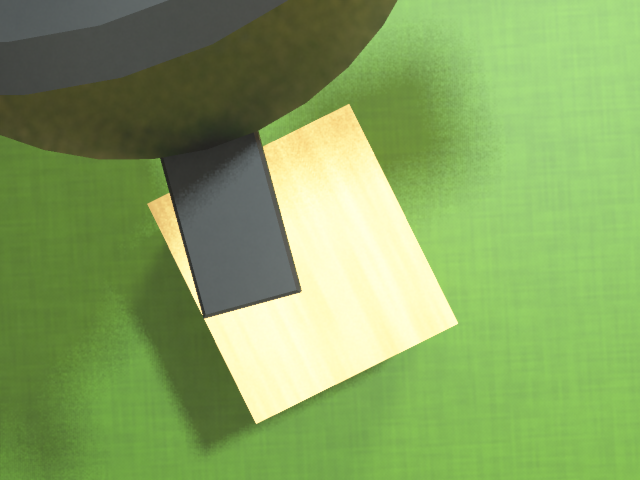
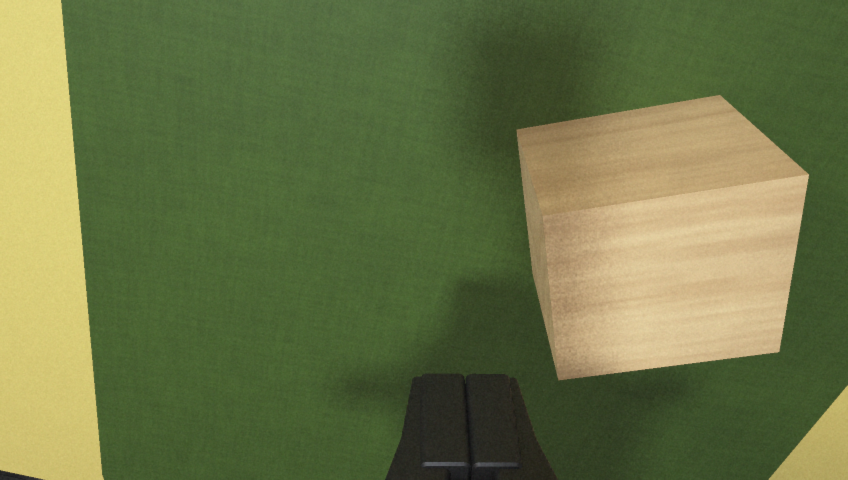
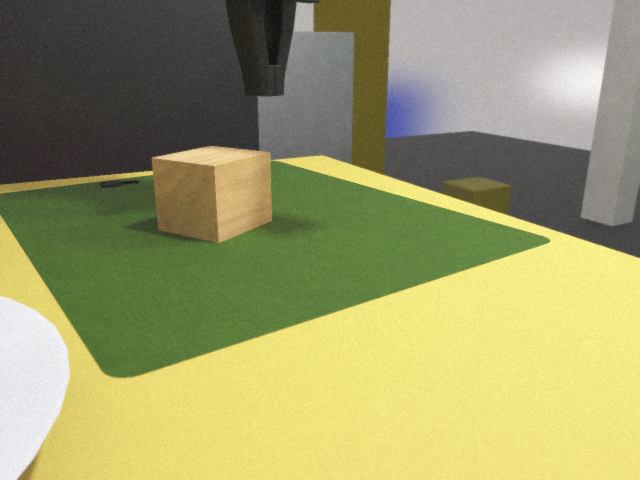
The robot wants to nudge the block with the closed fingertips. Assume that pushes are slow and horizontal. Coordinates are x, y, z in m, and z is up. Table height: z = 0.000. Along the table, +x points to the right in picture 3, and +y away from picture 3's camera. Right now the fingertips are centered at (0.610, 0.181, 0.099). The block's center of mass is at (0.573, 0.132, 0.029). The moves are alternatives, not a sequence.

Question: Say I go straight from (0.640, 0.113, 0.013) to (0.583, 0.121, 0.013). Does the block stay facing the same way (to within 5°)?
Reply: No.

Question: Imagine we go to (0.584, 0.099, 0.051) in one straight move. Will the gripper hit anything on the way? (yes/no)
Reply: yes

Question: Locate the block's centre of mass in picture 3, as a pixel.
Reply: (214, 190)
